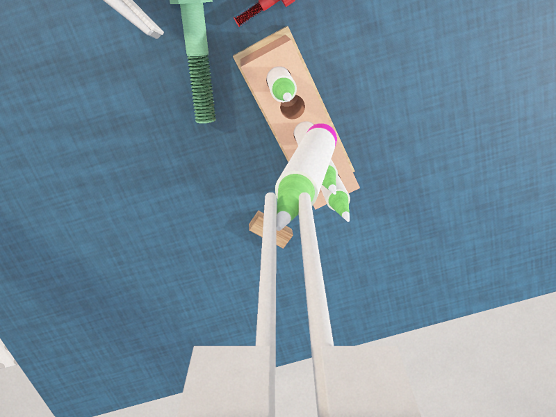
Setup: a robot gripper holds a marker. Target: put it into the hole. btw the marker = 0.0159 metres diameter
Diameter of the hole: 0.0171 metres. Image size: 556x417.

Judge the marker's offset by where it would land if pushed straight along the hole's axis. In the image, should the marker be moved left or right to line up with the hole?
Left

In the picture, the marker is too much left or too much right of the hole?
Too much right

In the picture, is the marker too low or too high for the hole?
It's too high in the picture.

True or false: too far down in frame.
False

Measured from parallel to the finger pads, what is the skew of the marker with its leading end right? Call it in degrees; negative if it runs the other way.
12.1

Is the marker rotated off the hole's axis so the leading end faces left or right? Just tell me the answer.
Right

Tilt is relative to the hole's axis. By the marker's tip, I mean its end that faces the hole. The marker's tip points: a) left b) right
b

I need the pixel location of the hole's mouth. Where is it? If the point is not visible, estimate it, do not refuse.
[292, 107]

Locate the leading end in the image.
[321, 138]

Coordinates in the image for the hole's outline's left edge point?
[280, 107]

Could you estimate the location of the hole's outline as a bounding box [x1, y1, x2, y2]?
[280, 94, 304, 119]

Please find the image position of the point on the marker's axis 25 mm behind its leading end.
[314, 152]

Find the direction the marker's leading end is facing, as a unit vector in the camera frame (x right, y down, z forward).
[0.21, -0.40, 0.89]

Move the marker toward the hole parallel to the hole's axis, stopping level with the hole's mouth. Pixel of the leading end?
[300, 100]

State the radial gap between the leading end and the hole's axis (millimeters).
7
